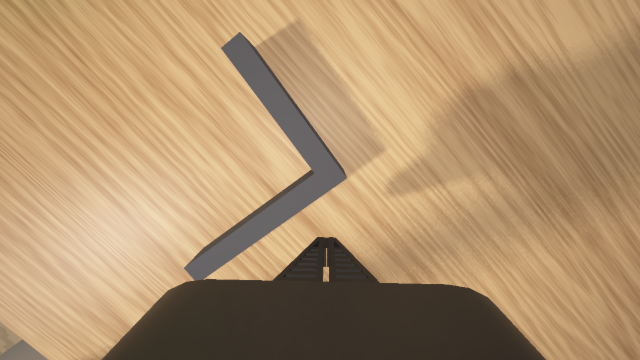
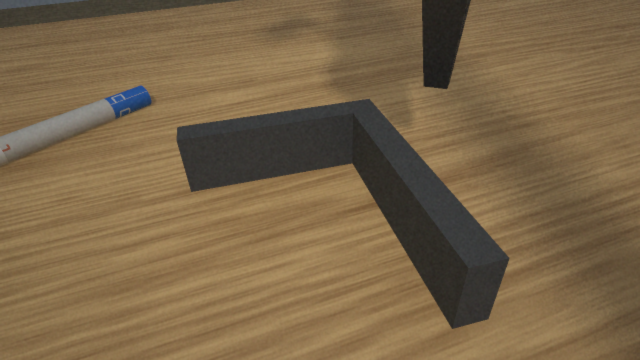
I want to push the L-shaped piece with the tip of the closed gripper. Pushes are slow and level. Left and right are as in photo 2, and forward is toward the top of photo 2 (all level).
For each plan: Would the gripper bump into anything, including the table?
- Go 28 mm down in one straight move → No
